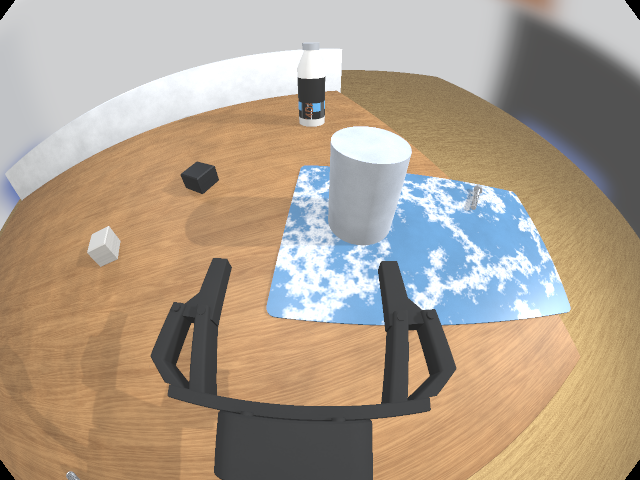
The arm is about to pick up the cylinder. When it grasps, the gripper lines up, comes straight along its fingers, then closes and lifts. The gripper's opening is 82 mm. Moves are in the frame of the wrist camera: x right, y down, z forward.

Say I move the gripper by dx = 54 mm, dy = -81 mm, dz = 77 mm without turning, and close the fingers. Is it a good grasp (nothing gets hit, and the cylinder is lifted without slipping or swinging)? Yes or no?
Yes

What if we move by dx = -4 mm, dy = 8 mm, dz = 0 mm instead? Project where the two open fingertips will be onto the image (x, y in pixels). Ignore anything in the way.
[223, 276] and [371, 280]

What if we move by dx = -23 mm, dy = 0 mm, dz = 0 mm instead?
[194, 262] and [336, 266]

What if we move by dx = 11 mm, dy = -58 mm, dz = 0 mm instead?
[251, 160] and [396, 162]

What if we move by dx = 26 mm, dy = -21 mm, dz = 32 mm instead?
[283, 228] and [404, 230]
